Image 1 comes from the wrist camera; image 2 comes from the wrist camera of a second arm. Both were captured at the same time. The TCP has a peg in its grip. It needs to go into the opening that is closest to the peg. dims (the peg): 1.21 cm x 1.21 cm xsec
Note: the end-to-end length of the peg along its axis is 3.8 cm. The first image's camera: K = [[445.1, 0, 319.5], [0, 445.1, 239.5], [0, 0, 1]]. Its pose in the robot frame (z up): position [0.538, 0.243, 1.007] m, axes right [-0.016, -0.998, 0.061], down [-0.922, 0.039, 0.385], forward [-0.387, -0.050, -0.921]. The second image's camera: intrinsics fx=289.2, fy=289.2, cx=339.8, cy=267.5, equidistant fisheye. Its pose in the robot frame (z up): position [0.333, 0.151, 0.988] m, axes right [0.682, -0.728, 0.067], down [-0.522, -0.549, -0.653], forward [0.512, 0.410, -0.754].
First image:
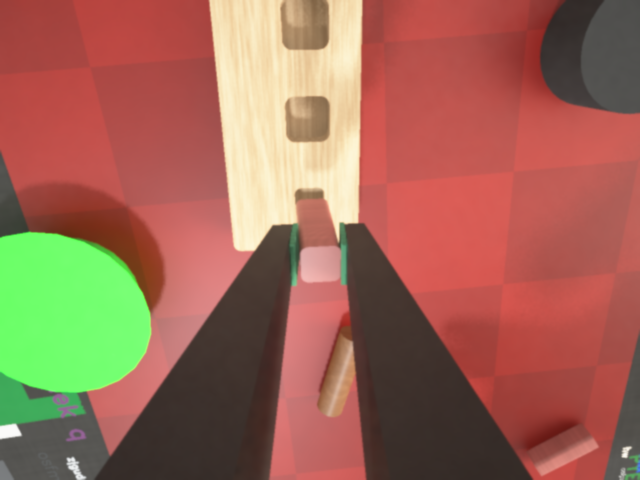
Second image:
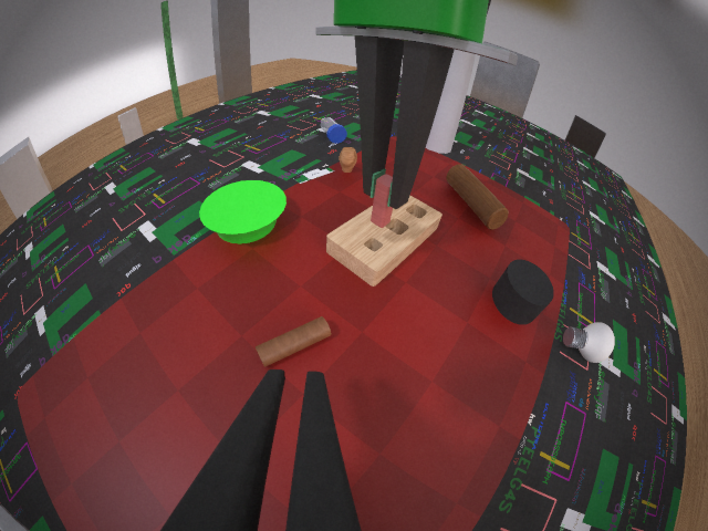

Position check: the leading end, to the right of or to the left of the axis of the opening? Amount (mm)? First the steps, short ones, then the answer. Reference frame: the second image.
Leading end at (380, 220), opening at (373, 244)
Gap along the axis ≈ 23.5 mm
Pushed straight in, it lands at (375, 242)
Its miss has a component of 1.9 px right
Scale that way ≈ 1.23 px/mm
Offset = 1.9 / 1.23 = 1.5 mm
Final answer: right, 1.5 mm
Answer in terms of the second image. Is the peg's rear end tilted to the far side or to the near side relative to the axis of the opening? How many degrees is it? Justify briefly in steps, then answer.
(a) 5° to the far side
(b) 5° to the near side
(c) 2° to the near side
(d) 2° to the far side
If it were straight, the peg would be seen about 52° from end-on
It's seen about 47° from end-on
Its rear end leans 52 - 47 = 5° to the near side, so its leading end points to the far side
Final answer: b
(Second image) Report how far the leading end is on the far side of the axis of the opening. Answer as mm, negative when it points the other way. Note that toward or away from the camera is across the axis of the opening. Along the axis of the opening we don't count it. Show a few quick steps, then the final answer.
The second image: leading end at (380, 220), opening at (373, 244)
The first image: leading end at (312, 214), opening at (309, 202)
Let g be the gap along the axis, d the offset away from the second image's camera, and s the offset to the right in the second image
s ≈ 1.5 mm
In the second image it looks 18.8 mm out along the axis: 0.73 g + 0.69 d = 18.8
In the first image it looks 4.5 mm out along the axis: 0.31 g - 0.87 d - 0.39 s = 4.5
Solving: g = 23.4 mm, d = 2.5 mm
Final answer: 2.5
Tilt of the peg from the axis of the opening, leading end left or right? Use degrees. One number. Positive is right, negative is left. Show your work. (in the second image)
Leading end at (380, 220)
30 mm back along its center line: (386, 189)
If it were straight, that would be at (387, 187)
The difference has a component of 0.8 px left
At about 1.45 px/mm, that's 0.8 / 1.45 = 0.6 mm
Its rear end leans asin(0.6 / 30) = 1° that way, so its leading end points right
Final answer: 1
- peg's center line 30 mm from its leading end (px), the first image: (318, 252)
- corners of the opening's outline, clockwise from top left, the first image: (294, 188), (324, 187), (324, 215), (295, 216)
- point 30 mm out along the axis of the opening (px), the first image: (313, 227)
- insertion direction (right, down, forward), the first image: [-0.06, -0.39, 0.92]
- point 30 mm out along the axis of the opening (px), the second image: (379, 215)
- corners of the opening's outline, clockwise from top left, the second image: (362, 244), (372, 237), (384, 244), (374, 252)
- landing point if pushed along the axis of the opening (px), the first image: (309, 195)
